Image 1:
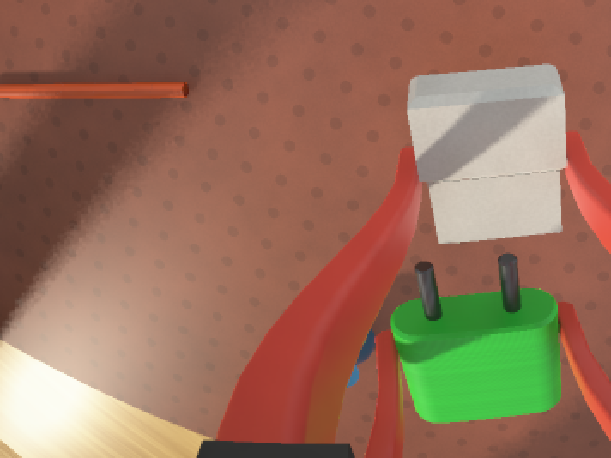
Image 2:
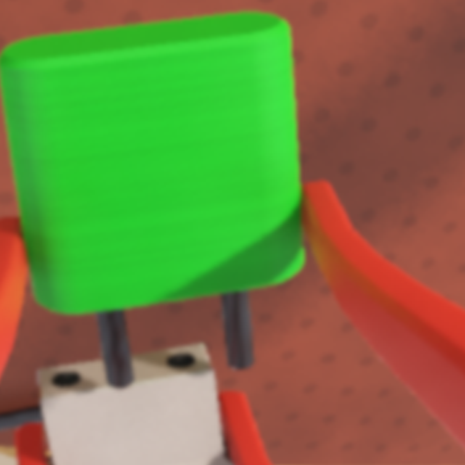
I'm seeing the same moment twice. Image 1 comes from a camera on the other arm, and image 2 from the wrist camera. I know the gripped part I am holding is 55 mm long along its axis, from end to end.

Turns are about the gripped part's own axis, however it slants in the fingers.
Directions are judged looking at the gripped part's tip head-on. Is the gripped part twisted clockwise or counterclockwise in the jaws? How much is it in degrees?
Clockwise, 4.6 deg

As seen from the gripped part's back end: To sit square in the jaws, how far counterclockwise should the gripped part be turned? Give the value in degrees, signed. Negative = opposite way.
-4.6

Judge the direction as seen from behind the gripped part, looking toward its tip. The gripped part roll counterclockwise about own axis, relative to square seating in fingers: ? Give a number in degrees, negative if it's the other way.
4.6
